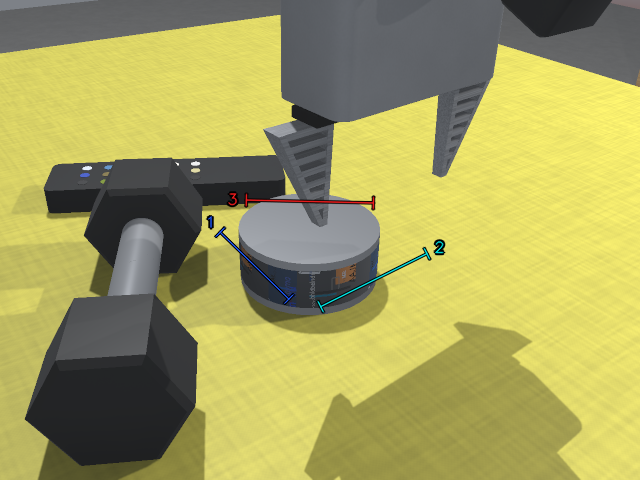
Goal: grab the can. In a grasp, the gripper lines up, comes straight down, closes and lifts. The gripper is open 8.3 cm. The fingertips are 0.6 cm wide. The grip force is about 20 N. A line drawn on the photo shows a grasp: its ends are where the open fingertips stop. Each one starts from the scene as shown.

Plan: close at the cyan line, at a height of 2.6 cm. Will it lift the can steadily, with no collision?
No

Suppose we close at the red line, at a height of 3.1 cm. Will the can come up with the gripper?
No.
